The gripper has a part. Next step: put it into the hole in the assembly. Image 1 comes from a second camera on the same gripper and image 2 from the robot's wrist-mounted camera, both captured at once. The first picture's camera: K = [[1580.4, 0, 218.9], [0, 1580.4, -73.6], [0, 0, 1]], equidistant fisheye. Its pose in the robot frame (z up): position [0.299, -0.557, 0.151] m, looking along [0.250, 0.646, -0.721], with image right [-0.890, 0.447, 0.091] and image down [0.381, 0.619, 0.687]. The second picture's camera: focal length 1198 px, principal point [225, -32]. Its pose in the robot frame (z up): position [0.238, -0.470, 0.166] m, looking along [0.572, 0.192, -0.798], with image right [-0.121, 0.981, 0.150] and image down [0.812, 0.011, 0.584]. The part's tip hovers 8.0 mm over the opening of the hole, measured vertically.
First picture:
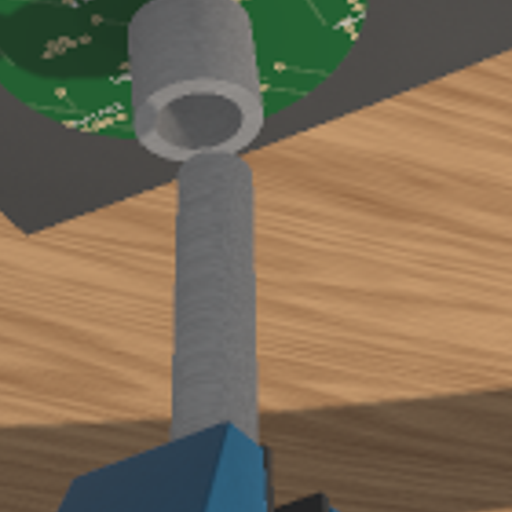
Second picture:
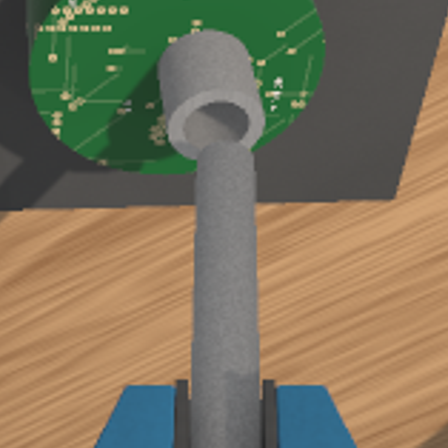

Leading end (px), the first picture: [215, 177]
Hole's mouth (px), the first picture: [198, 121]
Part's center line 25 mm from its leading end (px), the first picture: [214, 375]
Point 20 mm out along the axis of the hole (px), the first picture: [216, 280]
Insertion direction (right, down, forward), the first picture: [-0.09, -0.69, 0.72]
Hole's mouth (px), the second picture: [216, 126]
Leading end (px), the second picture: [225, 161]
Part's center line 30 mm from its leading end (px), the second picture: [225, 356]
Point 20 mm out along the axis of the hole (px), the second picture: [239, 237]
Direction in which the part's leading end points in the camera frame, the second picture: [0.00, -0.60, 0.80]
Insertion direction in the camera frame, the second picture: [-0.15, -0.58, 0.80]
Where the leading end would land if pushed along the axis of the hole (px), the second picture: [216, 120]
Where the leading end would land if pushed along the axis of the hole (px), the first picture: [208, 117]
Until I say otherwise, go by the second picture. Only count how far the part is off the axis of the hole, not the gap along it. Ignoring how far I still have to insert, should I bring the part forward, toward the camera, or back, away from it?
I should bring it back.
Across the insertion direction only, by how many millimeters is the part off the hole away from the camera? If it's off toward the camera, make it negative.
-1 mm
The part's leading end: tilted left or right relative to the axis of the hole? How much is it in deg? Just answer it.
Right, 9°
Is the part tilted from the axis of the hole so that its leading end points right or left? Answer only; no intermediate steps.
Right
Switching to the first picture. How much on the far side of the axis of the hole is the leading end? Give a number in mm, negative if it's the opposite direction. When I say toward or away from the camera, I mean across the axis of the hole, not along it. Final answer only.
-1
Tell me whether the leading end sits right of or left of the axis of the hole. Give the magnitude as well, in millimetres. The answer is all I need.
Right, 1 mm
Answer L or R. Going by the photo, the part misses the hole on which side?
R
